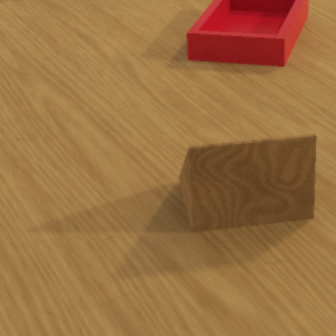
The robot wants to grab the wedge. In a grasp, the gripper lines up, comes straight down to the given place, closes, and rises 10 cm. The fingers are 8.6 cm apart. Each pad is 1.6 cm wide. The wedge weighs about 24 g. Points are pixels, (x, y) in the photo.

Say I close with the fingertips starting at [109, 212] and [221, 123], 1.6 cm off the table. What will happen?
It slips out of the fingers as they lift.
